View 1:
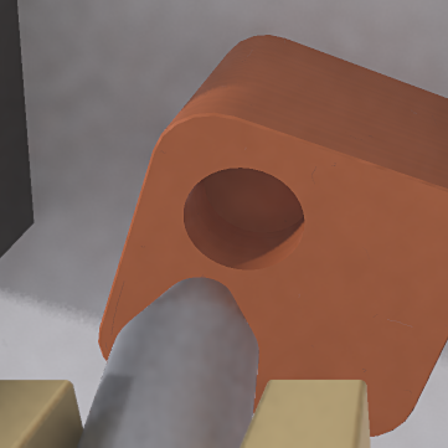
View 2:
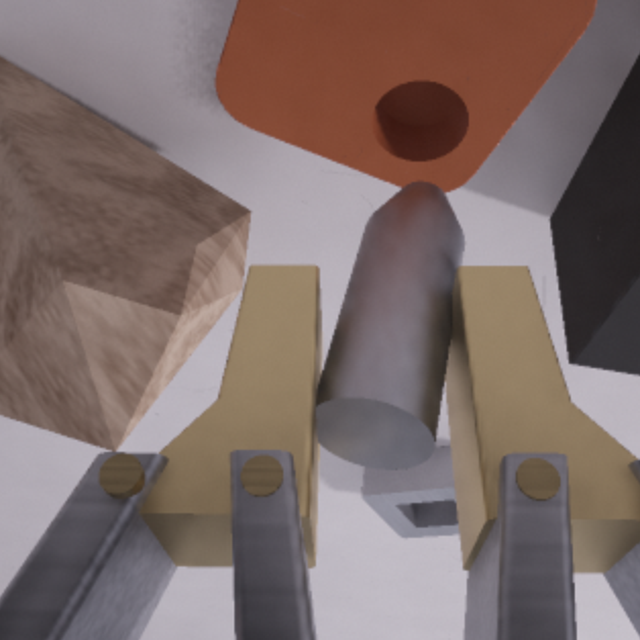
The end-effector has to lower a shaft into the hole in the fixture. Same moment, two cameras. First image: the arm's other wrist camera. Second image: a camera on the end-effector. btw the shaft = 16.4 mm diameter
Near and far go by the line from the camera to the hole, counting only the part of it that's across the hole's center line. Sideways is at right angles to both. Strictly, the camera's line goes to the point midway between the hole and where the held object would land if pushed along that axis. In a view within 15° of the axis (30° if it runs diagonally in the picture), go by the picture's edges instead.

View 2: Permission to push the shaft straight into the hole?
No. Swing the shaft's back end 7° right and 4° to the far side, pivoting on its leading end. Shift the shaft 1.0 mm left. Then guide it straight in.
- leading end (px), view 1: (198, 304)
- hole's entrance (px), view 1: (244, 220)
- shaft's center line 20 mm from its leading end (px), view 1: (171, 423)
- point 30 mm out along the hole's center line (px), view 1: (187, 346)
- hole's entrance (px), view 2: (419, 123)
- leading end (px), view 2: (422, 201)
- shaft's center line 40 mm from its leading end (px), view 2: (380, 392)
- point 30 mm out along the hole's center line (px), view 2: (415, 236)
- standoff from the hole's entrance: 21.7 mm
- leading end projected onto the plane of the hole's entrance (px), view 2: (424, 123)
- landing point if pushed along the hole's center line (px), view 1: (238, 220)
